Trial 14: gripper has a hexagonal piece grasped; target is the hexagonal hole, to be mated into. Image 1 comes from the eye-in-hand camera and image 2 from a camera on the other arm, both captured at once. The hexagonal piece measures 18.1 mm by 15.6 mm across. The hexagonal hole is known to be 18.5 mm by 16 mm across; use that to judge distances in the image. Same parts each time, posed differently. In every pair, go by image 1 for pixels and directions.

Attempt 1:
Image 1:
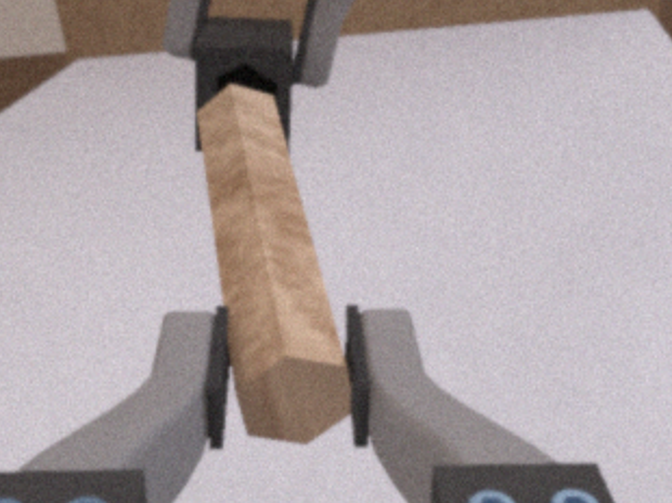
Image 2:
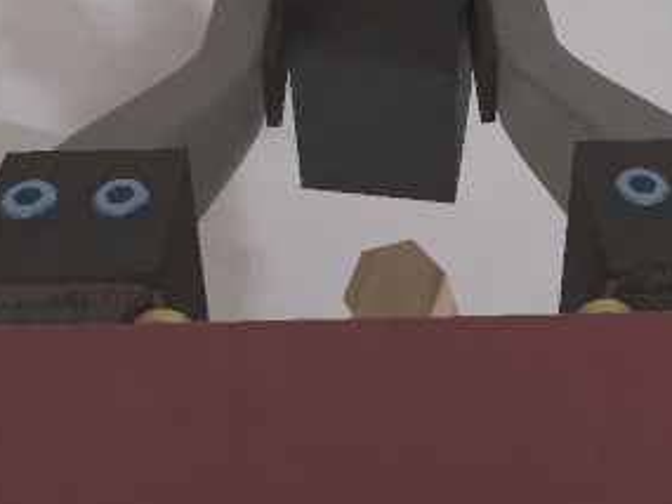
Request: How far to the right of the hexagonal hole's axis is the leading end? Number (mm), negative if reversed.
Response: 0.4
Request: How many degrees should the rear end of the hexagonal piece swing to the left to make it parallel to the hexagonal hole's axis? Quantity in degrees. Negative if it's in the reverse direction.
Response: 7
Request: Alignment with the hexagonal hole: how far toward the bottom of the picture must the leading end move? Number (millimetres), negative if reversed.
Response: 3.3
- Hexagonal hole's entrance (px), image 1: [243, 101]

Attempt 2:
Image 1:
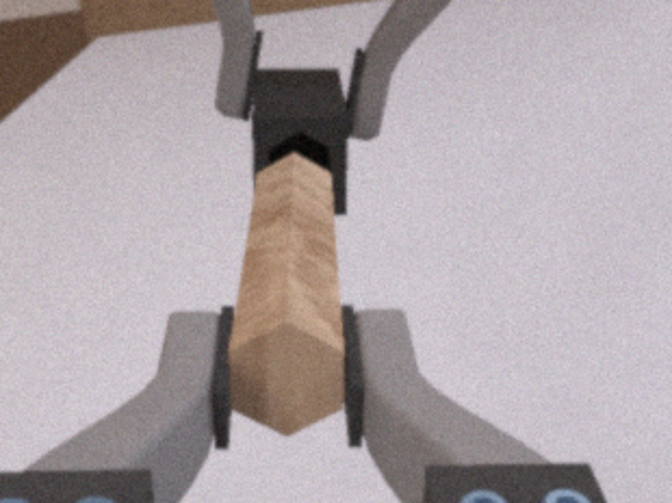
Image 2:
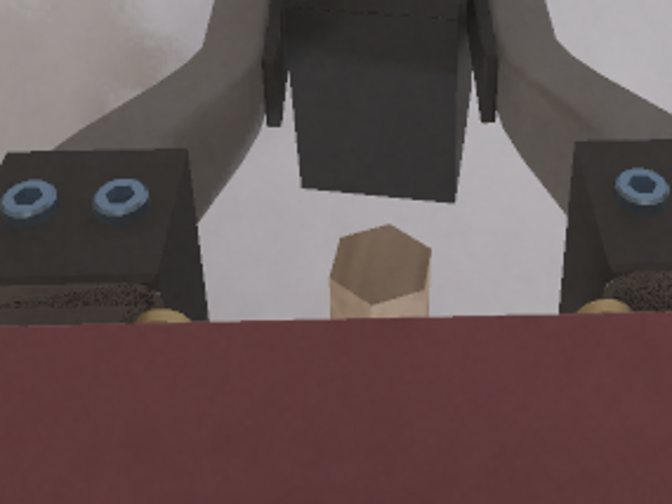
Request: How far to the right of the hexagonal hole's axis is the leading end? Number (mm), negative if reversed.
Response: -1.6
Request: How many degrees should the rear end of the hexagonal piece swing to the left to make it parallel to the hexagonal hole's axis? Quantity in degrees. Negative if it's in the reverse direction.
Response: -1
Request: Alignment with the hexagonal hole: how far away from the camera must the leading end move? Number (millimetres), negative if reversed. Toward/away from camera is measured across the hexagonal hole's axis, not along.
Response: 4.0
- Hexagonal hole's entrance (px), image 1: [300, 168]
